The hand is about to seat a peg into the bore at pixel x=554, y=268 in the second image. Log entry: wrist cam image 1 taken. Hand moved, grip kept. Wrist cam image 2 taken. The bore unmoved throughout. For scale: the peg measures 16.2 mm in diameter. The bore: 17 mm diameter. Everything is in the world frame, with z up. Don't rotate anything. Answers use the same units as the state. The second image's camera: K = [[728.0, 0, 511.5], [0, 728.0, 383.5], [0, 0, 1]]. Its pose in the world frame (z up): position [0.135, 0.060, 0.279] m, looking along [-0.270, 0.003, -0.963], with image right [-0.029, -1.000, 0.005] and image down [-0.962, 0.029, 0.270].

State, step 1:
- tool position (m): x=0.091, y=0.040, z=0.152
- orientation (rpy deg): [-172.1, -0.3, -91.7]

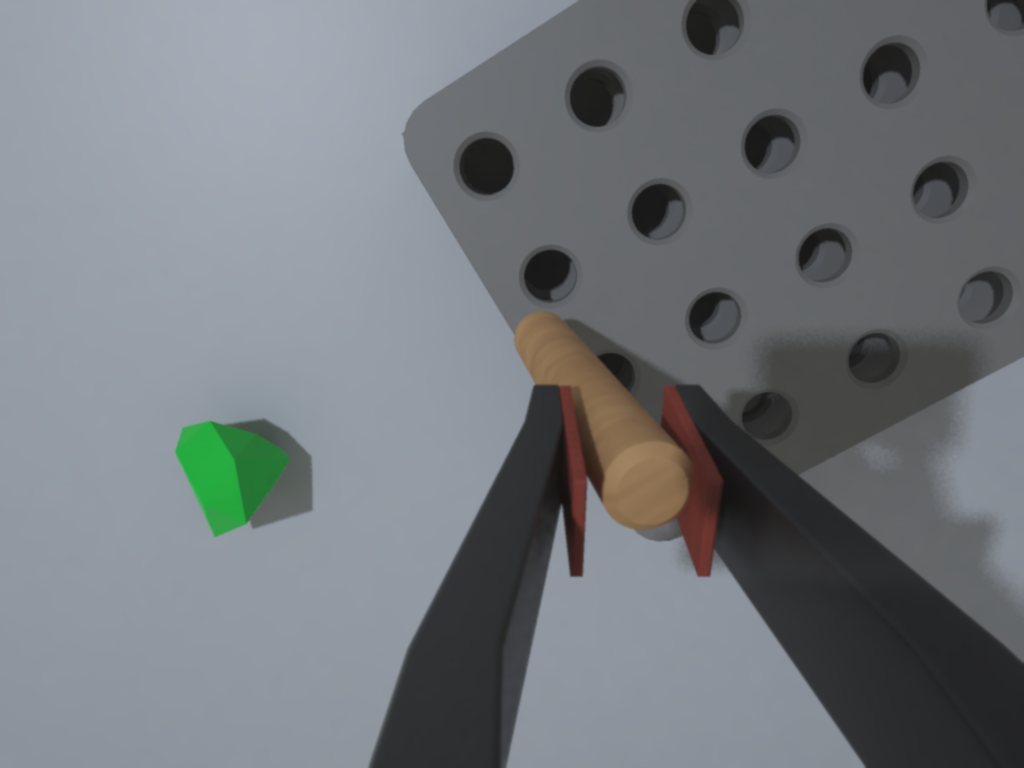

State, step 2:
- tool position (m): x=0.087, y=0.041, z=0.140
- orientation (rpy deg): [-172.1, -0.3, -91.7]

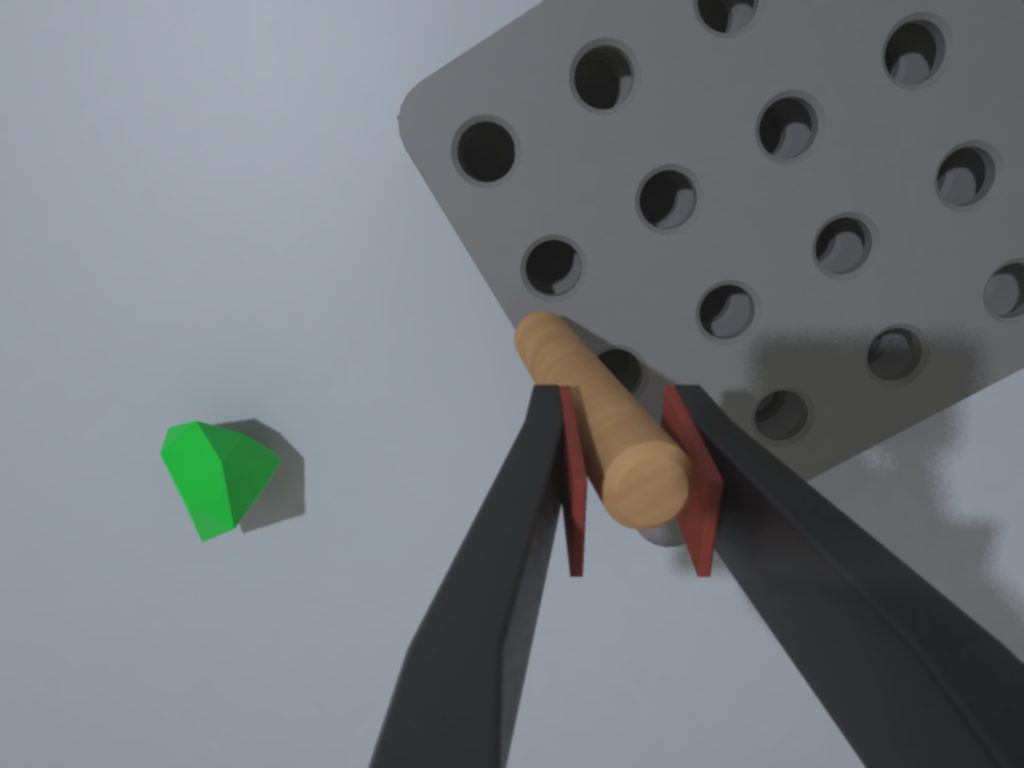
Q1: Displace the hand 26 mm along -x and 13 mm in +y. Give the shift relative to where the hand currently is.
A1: x=-0.026, y=0.013, z=0.000

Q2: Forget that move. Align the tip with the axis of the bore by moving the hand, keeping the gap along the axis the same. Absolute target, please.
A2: x=0.105, y=0.036, z=0.140
